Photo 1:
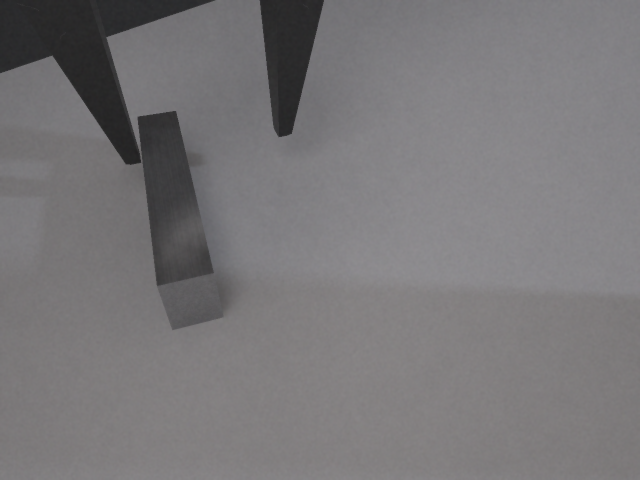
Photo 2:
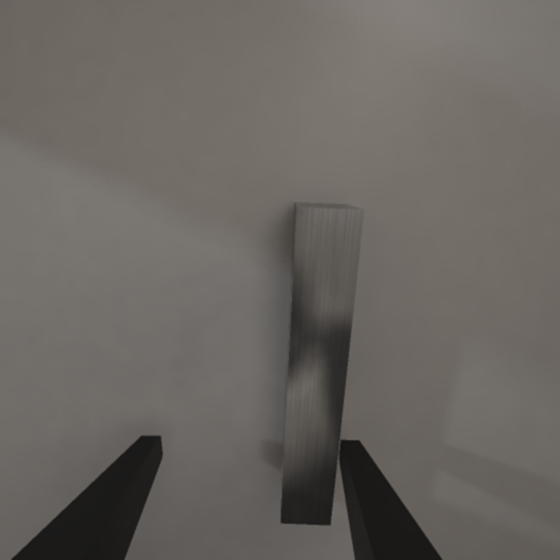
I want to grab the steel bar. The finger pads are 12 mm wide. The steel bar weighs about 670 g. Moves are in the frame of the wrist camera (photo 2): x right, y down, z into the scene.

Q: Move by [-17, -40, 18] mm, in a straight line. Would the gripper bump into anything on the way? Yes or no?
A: Yes

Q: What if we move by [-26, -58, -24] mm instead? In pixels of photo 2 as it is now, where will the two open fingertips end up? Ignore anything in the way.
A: [62, 312] and [276, 316]
